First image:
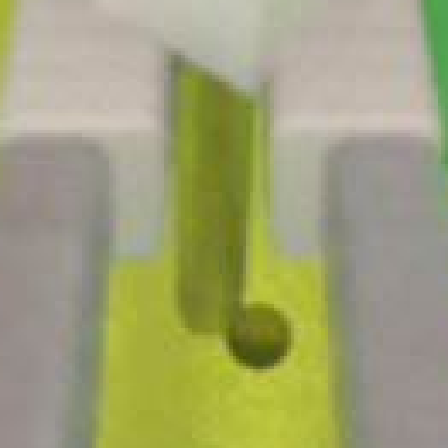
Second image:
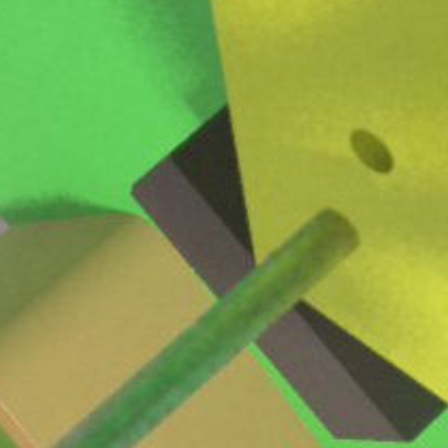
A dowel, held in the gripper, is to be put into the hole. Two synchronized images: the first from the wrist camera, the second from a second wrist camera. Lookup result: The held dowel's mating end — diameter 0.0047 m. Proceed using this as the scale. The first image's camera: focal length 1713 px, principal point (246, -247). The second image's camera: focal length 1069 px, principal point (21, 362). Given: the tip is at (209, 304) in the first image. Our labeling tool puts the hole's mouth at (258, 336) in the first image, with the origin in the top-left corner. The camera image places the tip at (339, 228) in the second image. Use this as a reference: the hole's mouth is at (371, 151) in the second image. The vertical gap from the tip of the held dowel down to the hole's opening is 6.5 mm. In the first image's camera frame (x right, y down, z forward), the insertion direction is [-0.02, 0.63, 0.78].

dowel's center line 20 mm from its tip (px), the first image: (213, 182)
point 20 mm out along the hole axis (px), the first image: (266, 225)
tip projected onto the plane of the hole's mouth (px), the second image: (389, 183)
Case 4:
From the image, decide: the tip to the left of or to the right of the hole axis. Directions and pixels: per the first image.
left
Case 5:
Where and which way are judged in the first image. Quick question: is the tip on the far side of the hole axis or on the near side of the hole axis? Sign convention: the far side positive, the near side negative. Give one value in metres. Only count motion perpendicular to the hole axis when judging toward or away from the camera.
0.000
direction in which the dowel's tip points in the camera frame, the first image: [-0.03, 0.63, 0.78]
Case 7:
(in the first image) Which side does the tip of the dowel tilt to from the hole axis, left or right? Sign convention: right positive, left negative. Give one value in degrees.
0
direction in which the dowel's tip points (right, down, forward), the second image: [0.75, -0.64, 0.15]
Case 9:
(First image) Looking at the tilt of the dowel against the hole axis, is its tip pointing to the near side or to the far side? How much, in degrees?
0°
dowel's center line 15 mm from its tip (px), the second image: (220, 334)
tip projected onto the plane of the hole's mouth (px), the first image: (209, 337)
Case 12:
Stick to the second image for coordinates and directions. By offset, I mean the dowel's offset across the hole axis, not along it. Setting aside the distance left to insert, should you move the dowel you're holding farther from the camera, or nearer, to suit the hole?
Nearer
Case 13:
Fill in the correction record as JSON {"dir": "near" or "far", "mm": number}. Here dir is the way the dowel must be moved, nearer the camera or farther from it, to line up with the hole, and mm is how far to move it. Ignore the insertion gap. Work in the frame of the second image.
{"dir": "near", "mm": 2}
